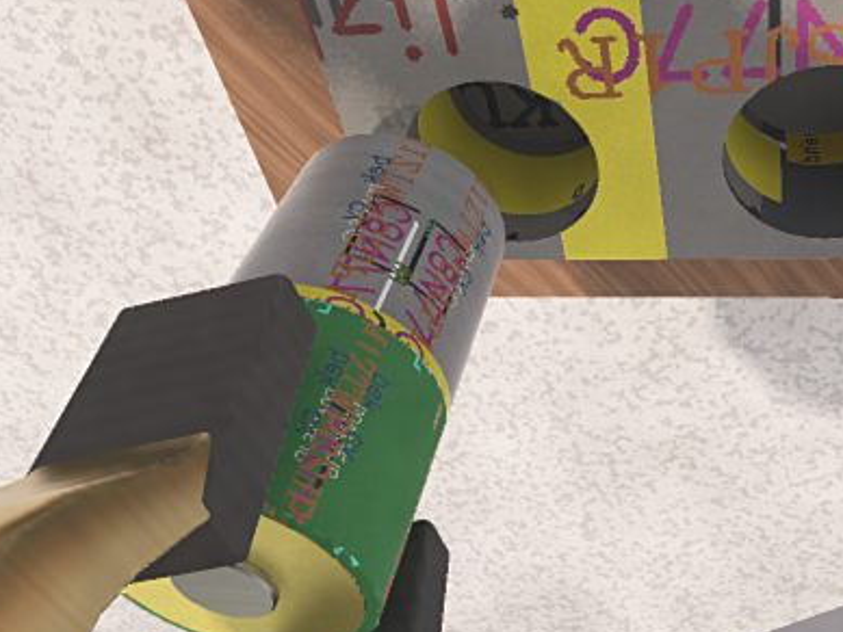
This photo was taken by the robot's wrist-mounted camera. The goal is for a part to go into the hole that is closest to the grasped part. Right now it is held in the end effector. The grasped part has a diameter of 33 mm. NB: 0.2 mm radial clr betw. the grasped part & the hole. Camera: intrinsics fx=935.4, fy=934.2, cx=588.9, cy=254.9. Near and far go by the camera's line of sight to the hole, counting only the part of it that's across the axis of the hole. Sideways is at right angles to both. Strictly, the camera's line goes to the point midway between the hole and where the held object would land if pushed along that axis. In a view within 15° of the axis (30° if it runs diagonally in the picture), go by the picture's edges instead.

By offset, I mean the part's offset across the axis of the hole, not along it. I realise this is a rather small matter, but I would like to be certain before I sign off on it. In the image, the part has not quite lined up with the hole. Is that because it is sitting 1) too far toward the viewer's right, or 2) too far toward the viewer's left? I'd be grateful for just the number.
2

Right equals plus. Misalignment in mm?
-11.4 mm

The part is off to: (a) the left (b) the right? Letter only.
a
